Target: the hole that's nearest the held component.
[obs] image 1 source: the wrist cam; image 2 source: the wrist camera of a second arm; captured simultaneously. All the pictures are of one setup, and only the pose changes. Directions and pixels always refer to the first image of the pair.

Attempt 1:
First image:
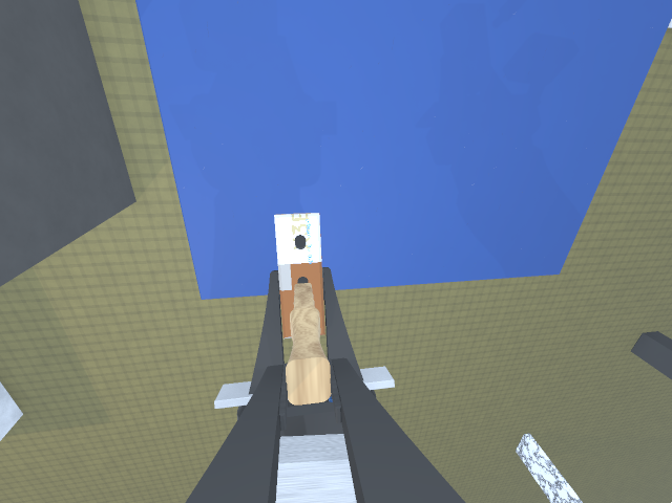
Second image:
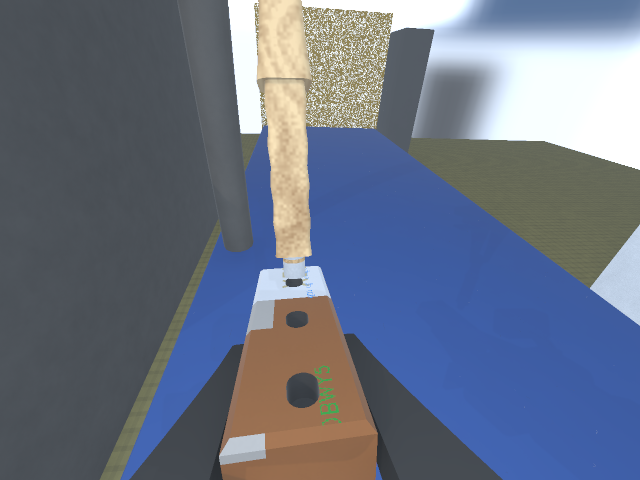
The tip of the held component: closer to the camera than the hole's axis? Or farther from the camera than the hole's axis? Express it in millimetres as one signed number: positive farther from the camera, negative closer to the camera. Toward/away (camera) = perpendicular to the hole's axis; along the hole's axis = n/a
-0.2
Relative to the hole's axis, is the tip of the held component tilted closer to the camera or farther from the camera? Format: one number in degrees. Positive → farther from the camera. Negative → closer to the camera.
0
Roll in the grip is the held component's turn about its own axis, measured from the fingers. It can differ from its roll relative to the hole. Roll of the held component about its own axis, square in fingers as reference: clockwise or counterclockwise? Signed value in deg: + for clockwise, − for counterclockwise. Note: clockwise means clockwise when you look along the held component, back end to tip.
0
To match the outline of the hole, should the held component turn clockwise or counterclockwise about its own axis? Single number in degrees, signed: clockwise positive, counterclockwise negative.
0
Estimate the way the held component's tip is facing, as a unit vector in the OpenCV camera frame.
[-0.13, -0.16, 0.98]

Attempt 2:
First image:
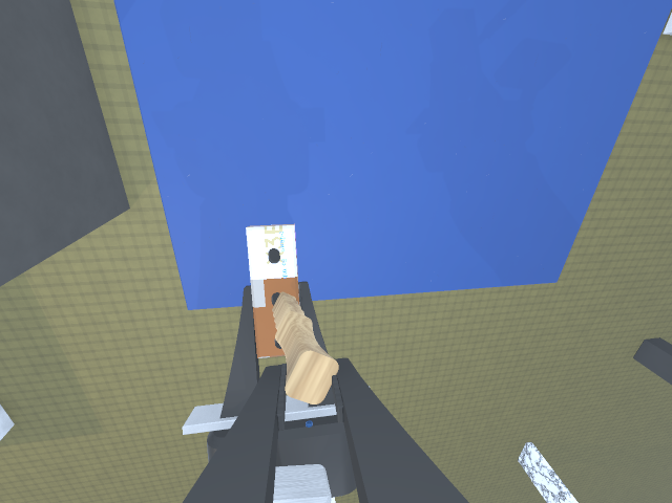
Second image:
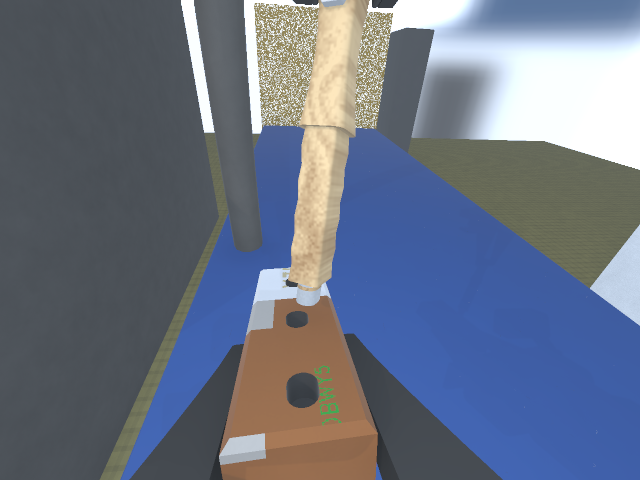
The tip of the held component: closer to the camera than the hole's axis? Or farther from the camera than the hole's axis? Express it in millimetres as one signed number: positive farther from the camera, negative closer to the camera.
-1.7
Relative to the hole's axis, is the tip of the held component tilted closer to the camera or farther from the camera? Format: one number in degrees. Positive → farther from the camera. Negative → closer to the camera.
5
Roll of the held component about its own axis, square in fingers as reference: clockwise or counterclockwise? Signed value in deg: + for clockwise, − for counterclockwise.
31
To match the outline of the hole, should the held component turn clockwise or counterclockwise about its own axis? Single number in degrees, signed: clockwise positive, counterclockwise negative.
-31
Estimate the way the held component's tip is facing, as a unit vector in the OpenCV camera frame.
[-0.28, -0.08, 0.96]
